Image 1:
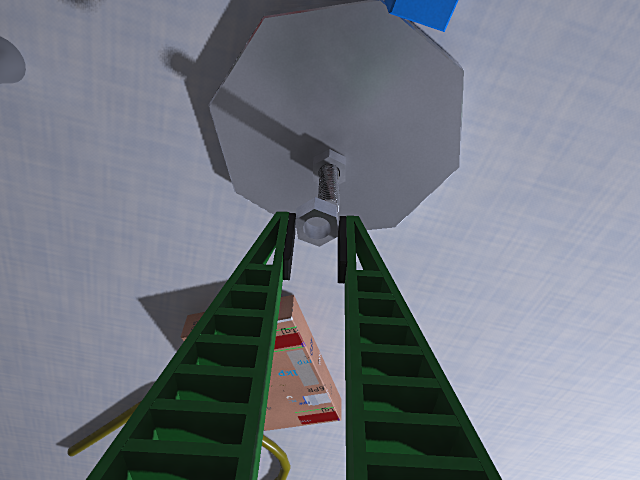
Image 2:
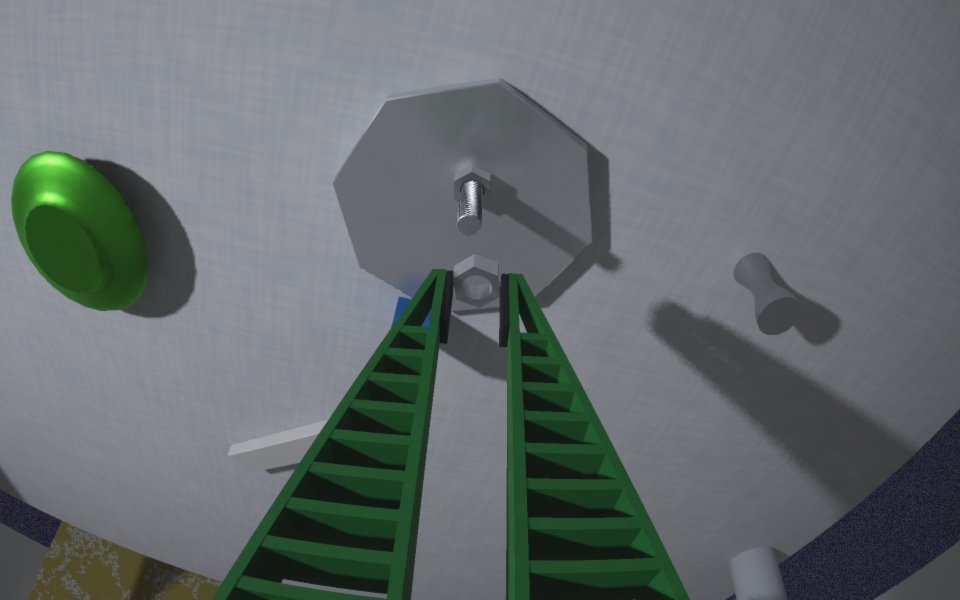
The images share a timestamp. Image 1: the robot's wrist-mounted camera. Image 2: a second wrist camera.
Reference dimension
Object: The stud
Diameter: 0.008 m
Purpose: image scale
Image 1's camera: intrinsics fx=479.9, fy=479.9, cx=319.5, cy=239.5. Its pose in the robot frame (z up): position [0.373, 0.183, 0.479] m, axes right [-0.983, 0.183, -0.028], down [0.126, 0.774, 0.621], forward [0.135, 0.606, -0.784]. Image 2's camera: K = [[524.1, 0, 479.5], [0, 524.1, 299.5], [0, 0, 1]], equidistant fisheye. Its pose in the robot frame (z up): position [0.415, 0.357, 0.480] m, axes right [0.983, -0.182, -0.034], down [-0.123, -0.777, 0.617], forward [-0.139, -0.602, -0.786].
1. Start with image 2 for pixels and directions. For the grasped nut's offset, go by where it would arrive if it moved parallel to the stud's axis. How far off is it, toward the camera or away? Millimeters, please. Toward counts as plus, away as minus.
-7.4 mm
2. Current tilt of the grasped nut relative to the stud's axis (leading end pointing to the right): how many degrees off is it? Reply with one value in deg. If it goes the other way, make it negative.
0
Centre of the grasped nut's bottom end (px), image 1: (317, 215)
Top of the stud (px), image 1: (328, 208)
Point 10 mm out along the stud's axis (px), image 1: (327, 225)
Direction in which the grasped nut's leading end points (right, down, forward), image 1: [0.03, -0.62, 0.78]
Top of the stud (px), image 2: (468, 225)
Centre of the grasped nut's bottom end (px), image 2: (477, 273)
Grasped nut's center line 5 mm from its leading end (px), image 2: (476, 284)
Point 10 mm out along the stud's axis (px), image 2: (466, 242)
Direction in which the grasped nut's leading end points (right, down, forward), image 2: [0.03, -0.62, 0.78]
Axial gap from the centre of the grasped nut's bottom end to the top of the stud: 15.0 mm
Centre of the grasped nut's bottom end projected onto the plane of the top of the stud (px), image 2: (479, 246)
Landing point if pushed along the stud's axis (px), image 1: (319, 190)
